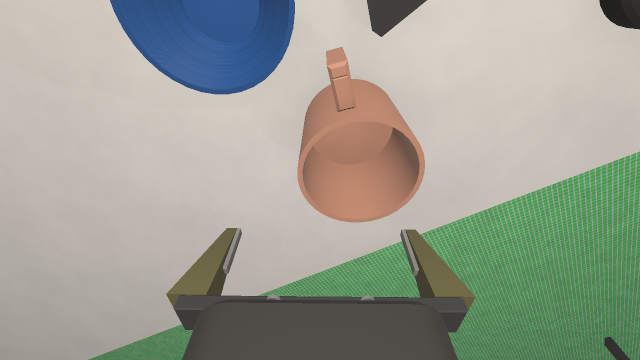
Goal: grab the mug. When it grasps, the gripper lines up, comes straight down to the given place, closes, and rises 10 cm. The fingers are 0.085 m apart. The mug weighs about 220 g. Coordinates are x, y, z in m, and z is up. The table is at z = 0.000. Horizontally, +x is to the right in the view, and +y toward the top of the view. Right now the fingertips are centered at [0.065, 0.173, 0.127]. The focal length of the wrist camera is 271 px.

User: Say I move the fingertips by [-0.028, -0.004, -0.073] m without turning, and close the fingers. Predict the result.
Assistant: It's held firmly, and lifts cleanly.

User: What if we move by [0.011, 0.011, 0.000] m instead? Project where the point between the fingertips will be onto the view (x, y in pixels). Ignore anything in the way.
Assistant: [341, 215]

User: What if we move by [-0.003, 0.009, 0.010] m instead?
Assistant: [314, 232]
